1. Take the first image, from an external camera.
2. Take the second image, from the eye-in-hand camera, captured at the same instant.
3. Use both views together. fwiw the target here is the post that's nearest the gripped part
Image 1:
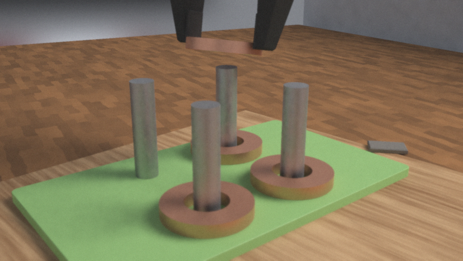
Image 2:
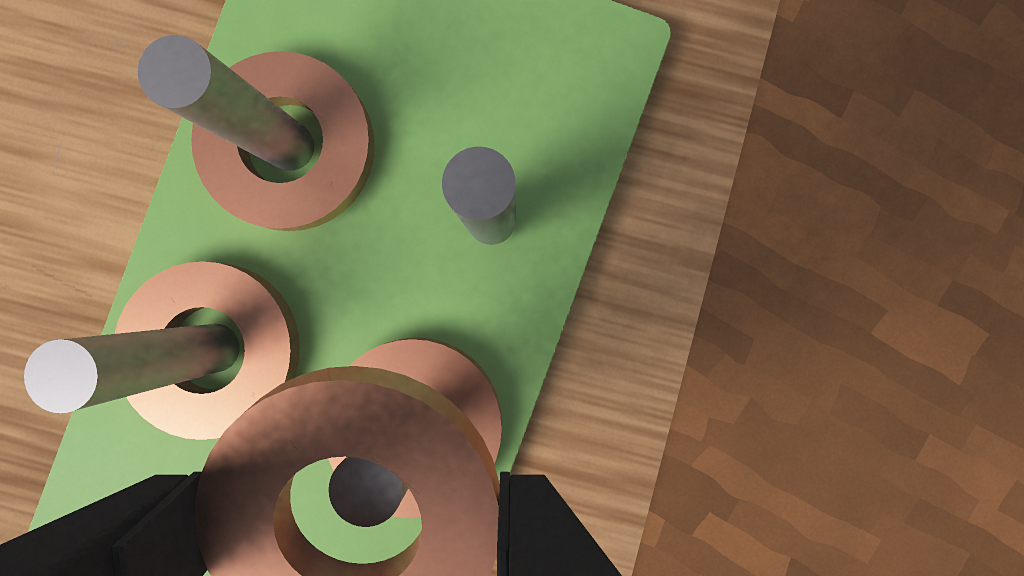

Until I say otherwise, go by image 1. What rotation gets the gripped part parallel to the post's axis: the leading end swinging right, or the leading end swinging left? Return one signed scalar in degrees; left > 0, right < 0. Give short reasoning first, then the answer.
Leading end at (223, 52)
10 mm back along its center line: (225, 35)
If it were straight, that would be at (223, 35)
The difference has a component of 1.5 px right
At about 1.69 px/mm, that's 1.5 / 1.69 = 0.9 mm
Its back end leans asin(0.9 / 10) = 5° that way, so its leading end points left
Answer: -5

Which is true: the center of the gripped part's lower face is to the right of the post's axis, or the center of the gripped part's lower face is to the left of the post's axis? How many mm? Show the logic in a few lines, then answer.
Leading end at (223, 52), post at (226, 67)
Gap along the axis ≈ 8.9 mm
Pushed straight on, it lands at (223, 67)
Its miss has a component of 2.8 px left
Scale that way ≈ 1.66 px/mm
Offset = 2.8 / 1.66 = 1.7 mm
Answer: 1.7 mm left

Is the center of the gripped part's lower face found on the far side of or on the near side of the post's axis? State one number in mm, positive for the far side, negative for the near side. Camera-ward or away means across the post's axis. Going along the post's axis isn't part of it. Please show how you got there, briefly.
Image 1: leading end at (223, 52), post at (226, 67)
Image 2: leading end at (359, 501), post at (365, 489)
Let g be the gap along the axis, d the offset away from image 1's camera, and s the offset to the right in image 1
s ≈ -1.7 mm
In image 1 it looks 8.7 mm out along the axis: 0.98 g + 0.2 d = 8.7
In image 2 it looks 0.3 mm across the axis (right is positive): 0.93 d - 0.36 s = 0.3
Solving: g = 8.9 mm, d = -0.3 mm
Answer: -0.3

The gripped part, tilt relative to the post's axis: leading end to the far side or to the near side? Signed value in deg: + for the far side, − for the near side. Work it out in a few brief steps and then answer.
If it were straight, the gripped part would be seen about 80° from end-on
It's seen about 89° from end-on
Its back end leans 89 - 80 = 9° to the far side, so its leading end points to the near side
Answer: -9
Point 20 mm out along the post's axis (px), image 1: (226, 33)
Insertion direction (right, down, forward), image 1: [0.00, 0.94, 0.33]
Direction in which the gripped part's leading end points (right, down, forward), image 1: [-0.09, 0.98, 0.17]
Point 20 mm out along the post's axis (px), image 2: (330, 536)
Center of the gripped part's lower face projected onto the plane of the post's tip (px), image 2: (372, 483)
